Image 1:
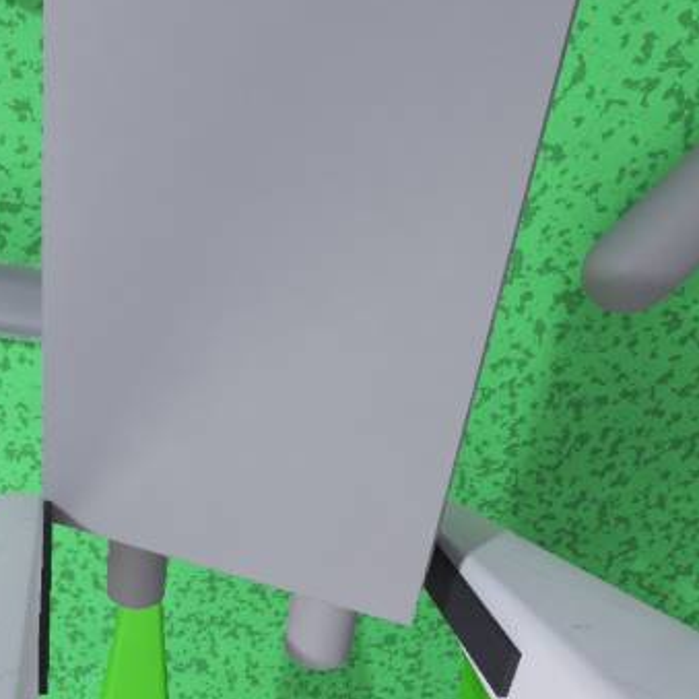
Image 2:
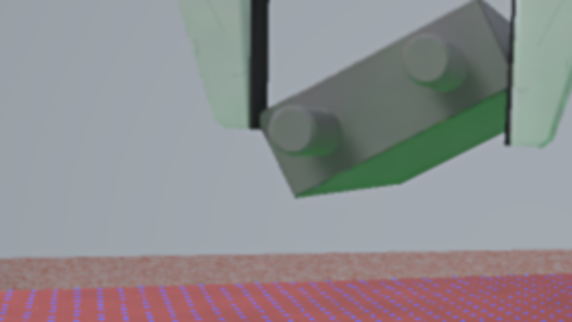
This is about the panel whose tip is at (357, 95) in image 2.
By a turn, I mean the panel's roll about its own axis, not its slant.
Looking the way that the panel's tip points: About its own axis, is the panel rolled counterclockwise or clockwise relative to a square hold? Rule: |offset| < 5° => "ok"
Clockwise

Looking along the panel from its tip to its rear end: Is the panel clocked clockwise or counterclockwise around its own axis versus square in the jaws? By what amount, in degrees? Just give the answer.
Counterclockwise, 29°
